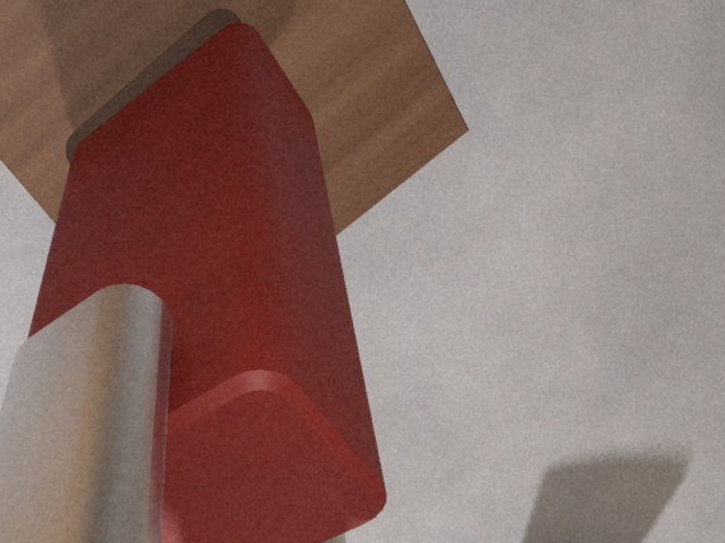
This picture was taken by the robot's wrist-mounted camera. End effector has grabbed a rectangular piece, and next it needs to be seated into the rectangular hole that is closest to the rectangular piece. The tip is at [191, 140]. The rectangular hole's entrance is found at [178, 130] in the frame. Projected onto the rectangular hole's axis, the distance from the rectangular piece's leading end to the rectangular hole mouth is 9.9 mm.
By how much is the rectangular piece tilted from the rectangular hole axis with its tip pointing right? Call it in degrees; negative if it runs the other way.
+13.0
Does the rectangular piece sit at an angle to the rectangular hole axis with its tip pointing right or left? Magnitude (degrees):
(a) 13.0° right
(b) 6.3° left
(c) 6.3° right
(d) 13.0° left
a
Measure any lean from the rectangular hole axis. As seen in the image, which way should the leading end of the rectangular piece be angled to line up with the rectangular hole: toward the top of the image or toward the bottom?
bottom
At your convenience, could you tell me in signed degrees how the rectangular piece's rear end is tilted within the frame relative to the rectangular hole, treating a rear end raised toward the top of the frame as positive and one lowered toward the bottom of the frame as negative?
-14.3°
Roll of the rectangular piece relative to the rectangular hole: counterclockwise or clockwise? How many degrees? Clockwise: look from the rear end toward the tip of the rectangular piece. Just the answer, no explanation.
1.9° counterclockwise
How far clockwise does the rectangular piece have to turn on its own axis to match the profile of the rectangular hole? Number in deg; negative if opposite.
+1.9
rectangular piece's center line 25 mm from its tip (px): [188, 213]
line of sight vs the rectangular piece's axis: 24.1°
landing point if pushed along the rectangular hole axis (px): [178, 130]
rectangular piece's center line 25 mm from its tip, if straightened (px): [228, 171]
